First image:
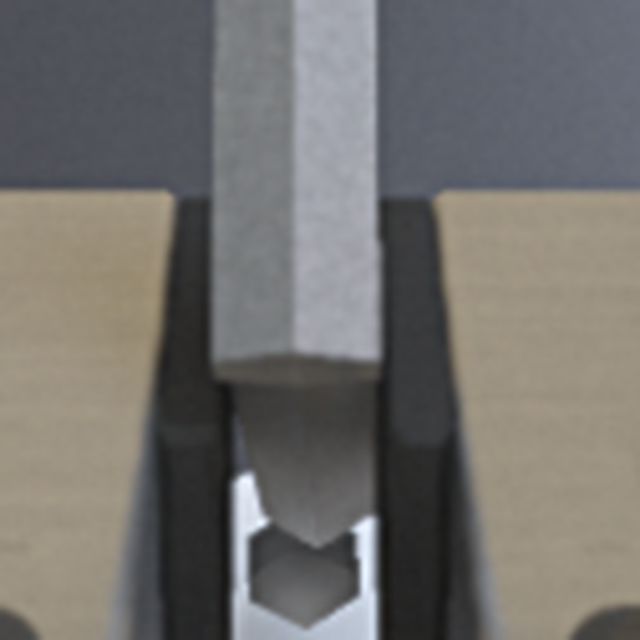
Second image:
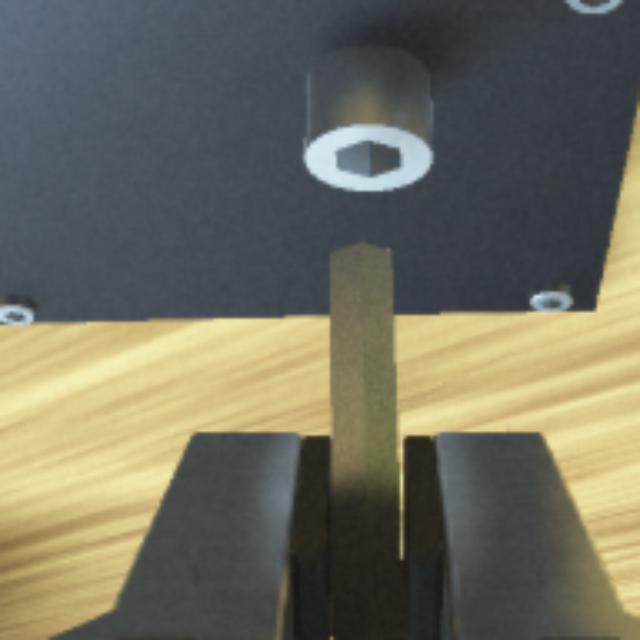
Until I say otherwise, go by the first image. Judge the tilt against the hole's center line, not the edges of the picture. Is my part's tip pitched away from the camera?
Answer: Yes.

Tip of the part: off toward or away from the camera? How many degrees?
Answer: Away, 9°

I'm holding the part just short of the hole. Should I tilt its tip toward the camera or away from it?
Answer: Toward the camera.

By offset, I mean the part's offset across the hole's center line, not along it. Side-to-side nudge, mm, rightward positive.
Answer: -0.6 mm

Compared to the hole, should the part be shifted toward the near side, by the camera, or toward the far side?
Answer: Toward the near side, 1.2 mm.

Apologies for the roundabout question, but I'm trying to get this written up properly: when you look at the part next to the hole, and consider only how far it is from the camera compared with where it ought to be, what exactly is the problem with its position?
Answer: It's too far from the camera
